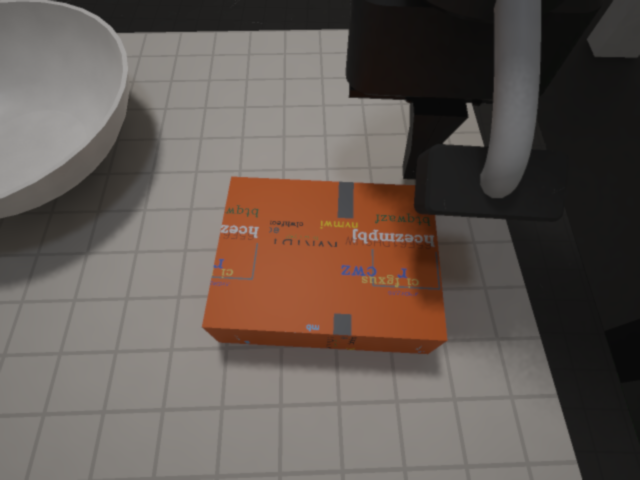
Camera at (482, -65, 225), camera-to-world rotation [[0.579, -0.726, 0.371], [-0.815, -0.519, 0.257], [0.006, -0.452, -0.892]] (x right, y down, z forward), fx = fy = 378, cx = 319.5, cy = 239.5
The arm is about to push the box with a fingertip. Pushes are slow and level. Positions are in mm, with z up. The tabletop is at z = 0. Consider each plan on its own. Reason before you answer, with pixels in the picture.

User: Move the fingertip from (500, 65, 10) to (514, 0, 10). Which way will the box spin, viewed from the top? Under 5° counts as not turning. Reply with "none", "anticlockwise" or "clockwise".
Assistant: Center of mass: (327, 263)
Path: (160, 267) to (258, 310)
Looking along the push, its line passes 40 mm right of the center of mass.
Pushing on the right turns it counterclockwise.
Answer: anticlockwise

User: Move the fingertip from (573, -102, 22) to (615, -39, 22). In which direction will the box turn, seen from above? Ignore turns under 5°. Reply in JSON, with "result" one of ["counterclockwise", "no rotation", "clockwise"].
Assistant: Center of mass: (327, 263)
Path: (469, 323) to (406, 212)
Looking along the push, its line passes 59 mm right of the center of mass.
Pushing on the right turns it counterclockwise.
Answer: {"result": "counterclockwise"}

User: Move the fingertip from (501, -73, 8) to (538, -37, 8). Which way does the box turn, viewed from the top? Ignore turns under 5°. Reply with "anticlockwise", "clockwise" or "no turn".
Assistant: Center of mass: (327, 263)
Path: (350, 408) to (334, 314)
The line of the push goes through the center of mass.
That leaves almost no lever to turn it.
Answer: no turn

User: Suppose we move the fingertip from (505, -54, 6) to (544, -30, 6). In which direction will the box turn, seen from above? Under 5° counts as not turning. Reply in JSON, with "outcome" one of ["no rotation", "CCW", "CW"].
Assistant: Center of mass: (327, 263)
Path: (325, 381) to (329, 299)
Looking along the push, its line passes 3 mm right of the center of mass.
That leaves almost no lever to turn it.
Answer: {"outcome": "no rotation"}
